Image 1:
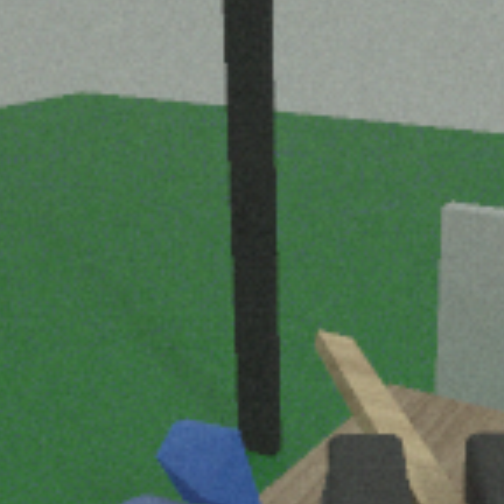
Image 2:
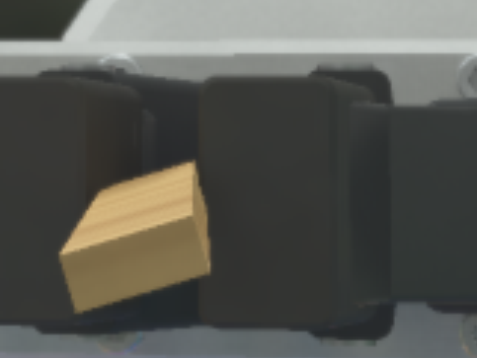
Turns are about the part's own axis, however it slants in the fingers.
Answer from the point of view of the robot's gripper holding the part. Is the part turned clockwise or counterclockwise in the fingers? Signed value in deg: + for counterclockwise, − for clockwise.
-17
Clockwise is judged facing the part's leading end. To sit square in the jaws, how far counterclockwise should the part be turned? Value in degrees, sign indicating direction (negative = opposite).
-17
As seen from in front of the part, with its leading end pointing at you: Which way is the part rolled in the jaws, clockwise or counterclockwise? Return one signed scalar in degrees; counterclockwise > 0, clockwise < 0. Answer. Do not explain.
+17
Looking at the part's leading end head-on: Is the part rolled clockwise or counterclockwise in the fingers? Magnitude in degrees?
Counterclockwise, 17°
